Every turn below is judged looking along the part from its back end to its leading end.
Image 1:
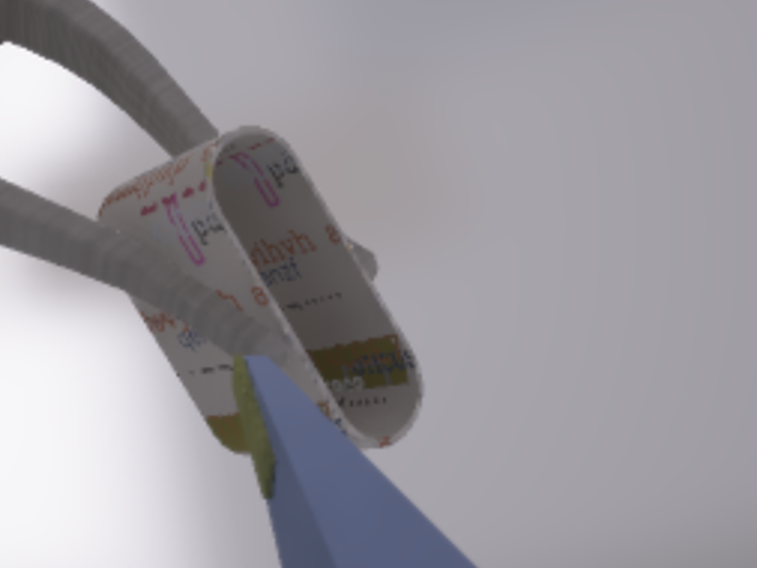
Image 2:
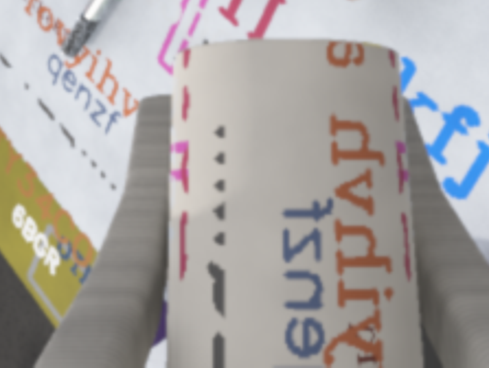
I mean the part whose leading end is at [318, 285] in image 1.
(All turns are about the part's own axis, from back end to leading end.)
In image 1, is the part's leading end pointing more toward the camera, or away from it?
toward
